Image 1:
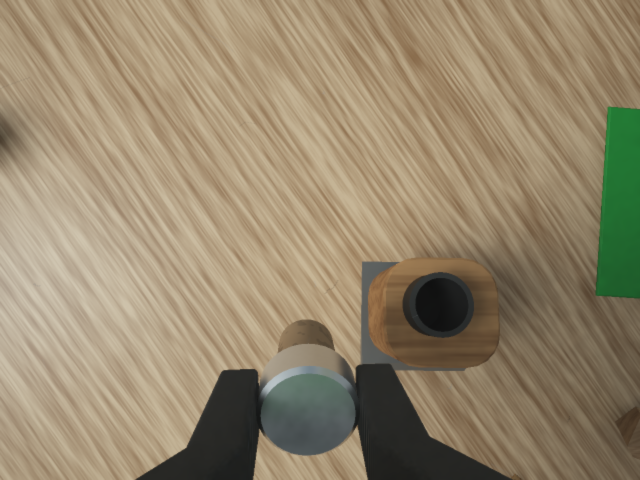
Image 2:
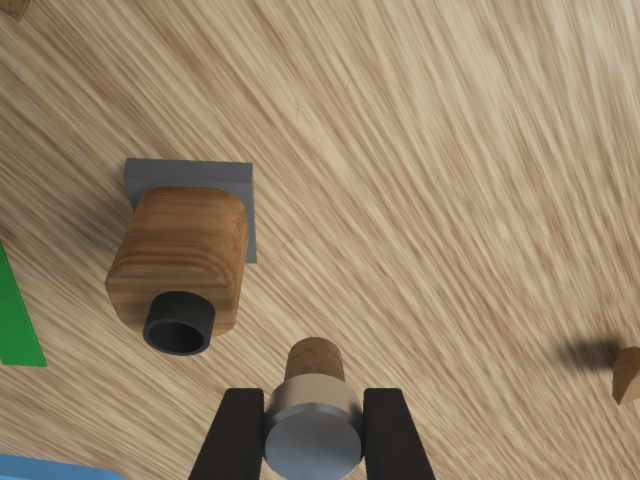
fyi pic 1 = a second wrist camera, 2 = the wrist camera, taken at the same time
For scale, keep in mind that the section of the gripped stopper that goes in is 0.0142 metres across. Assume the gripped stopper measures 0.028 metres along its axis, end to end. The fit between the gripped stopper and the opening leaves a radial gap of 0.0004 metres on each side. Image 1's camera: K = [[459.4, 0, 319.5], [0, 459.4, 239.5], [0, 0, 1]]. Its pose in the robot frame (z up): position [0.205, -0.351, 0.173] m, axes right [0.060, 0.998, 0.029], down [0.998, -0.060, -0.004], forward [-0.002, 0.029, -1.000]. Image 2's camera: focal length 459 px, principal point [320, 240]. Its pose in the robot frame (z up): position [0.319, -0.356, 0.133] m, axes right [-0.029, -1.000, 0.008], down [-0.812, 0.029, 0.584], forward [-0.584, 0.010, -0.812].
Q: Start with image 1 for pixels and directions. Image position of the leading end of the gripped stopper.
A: [306, 344]
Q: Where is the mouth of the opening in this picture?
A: [441, 304]
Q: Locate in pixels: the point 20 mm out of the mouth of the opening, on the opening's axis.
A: [466, 303]
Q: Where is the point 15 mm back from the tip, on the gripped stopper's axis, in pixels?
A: [307, 377]
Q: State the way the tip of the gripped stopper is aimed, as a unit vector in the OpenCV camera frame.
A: [-0.04, -0.26, 0.96]
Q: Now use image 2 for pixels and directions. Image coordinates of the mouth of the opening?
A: [176, 338]
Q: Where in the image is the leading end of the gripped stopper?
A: [314, 360]
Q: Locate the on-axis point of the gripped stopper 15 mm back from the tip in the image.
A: [314, 402]
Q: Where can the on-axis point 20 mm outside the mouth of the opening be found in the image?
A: [158, 408]
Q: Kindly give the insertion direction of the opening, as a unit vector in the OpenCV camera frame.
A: [0.00, -0.70, 0.71]
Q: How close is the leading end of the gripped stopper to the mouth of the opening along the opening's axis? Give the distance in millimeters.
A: 12.0 mm
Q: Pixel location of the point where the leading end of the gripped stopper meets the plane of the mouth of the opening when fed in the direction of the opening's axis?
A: [315, 319]
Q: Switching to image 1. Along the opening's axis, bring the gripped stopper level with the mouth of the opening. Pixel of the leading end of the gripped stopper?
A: [306, 341]
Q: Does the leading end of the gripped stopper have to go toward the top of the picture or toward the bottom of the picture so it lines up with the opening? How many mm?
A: Up, 9.9 mm
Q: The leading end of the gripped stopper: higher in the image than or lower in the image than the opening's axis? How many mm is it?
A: Lower, 9.9 mm
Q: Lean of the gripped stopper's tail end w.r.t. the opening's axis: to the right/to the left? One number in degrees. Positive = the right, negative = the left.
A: 1
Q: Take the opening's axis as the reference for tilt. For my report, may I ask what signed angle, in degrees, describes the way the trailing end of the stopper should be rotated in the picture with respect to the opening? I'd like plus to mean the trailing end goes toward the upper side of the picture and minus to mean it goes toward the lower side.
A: +24°
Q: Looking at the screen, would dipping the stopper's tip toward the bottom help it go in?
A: Yes
